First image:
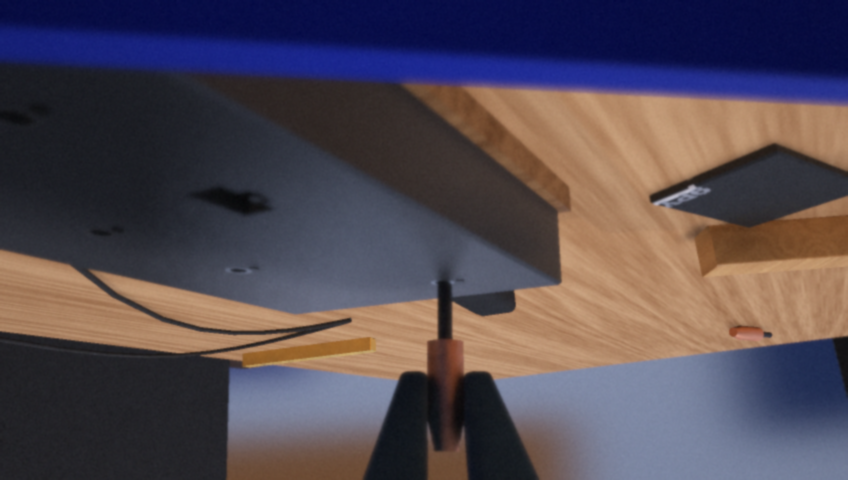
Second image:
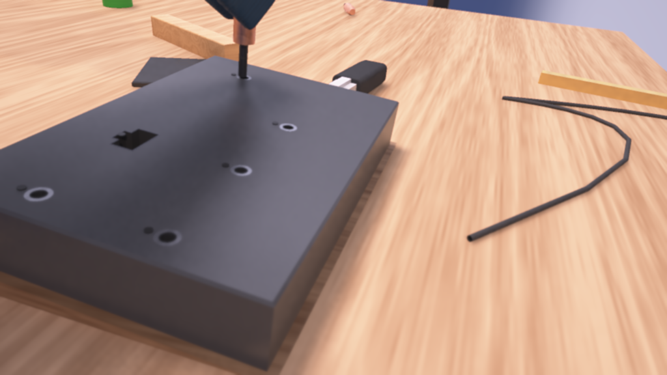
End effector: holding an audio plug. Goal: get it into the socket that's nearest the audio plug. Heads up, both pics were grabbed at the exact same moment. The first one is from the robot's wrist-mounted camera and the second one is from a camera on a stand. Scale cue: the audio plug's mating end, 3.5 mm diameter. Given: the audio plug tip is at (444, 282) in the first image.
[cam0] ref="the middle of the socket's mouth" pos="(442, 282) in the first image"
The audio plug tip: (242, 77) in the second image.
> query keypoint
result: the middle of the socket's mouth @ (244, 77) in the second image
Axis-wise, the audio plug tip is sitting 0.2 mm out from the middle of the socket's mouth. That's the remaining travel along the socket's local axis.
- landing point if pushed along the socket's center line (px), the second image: (242, 77)
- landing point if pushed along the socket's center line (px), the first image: (444, 281)
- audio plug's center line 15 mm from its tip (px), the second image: (244, 39)
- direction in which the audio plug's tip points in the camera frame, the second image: [-0.15, 0.84, 0.52]
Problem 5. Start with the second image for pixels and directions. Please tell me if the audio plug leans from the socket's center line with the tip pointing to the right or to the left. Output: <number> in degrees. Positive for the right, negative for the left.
0
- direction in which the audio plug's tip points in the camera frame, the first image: [0.00, -0.96, 0.28]
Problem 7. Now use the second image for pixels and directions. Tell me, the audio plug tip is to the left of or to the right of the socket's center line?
left
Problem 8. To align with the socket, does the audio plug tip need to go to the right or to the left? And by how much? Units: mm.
right, 1 mm
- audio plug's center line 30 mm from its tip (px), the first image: (445, 412)
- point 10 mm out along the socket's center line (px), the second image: (245, 52)
